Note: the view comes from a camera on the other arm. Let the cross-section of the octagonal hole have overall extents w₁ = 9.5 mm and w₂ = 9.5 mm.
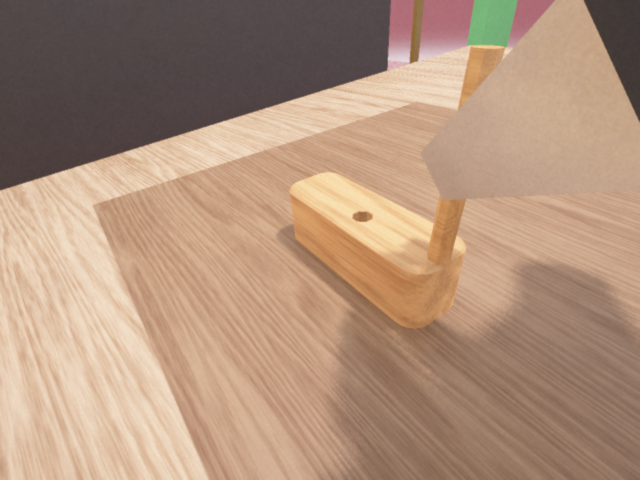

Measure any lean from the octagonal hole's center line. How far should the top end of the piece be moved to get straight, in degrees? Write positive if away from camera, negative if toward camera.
-3°

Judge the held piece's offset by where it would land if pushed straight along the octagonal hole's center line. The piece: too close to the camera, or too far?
Too close

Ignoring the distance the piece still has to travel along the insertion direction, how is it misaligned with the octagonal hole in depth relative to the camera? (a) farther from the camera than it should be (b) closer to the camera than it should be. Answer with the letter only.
b

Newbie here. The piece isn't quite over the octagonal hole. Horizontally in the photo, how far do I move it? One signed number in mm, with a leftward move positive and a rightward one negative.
+33 mm

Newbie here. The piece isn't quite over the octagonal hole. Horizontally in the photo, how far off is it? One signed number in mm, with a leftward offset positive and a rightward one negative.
-33 mm

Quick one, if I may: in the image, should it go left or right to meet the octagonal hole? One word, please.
left

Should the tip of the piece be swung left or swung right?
It should be swung right.

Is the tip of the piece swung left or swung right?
It's swung left.
